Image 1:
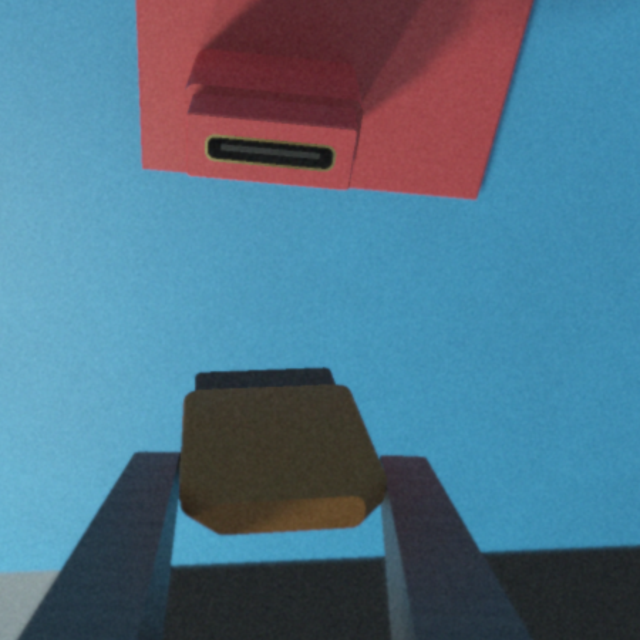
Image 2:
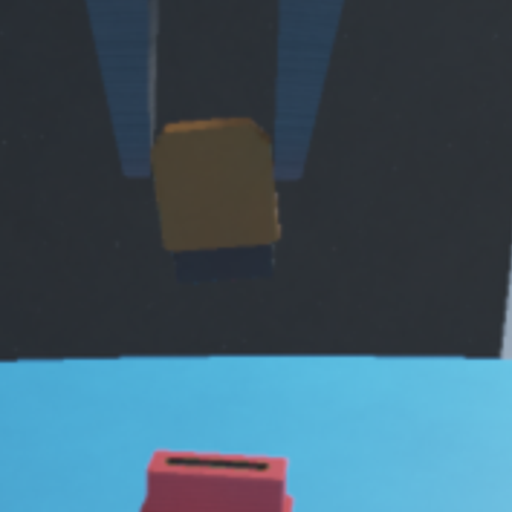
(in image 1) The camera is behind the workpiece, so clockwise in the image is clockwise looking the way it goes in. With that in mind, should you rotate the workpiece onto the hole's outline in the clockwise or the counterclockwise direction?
Rotate it in the clockwise direction.
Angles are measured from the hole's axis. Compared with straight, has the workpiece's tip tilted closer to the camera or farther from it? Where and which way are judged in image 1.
Farther from the camera.
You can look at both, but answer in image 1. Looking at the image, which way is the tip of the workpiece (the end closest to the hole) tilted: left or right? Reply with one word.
left
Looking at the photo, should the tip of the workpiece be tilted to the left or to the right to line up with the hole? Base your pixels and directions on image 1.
To the right.
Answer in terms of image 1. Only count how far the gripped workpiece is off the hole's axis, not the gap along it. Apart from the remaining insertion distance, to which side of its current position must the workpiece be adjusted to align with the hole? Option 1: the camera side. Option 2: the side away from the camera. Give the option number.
1
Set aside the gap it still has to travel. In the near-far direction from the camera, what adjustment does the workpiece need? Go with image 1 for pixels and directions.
Move it nearer the camera.
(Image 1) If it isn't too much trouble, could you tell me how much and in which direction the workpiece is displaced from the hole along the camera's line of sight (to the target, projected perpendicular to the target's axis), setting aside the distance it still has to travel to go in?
27.9 mm away from the camera
